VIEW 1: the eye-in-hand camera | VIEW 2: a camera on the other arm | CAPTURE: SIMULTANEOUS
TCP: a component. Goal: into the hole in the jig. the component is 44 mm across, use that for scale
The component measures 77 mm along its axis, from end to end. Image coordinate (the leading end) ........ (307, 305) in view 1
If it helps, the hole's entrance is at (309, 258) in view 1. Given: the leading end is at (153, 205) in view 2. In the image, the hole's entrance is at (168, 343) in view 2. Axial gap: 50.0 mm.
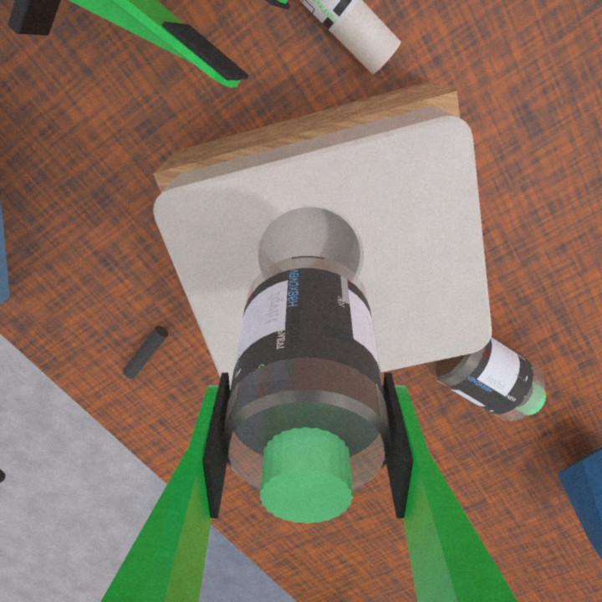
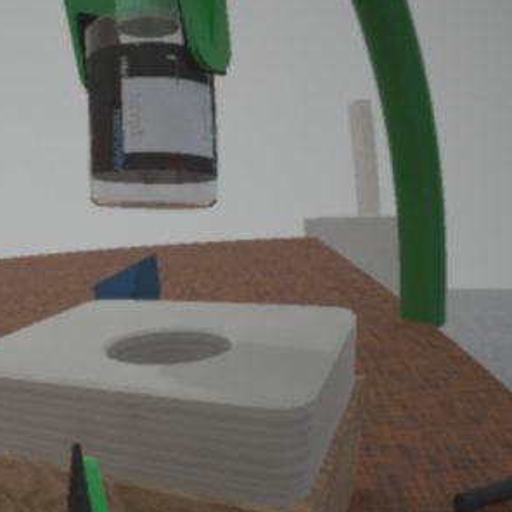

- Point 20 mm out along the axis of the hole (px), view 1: (309, 276)
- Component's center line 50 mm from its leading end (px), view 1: (306, 411)
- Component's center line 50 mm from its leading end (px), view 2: (150, 66)
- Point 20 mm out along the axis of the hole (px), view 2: (164, 289)
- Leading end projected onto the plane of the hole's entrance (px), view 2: (166, 346)
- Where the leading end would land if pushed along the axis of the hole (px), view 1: (306, 252)
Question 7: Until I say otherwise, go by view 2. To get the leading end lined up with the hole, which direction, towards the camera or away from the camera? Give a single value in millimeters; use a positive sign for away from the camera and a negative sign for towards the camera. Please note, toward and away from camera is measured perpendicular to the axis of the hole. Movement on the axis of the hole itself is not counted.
2.9
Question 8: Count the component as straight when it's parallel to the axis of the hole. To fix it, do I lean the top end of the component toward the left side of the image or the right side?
Left side
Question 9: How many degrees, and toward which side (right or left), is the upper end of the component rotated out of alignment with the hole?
6° to the right
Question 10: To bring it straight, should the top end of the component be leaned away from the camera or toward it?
Lean it 6 degrees toward the camera.
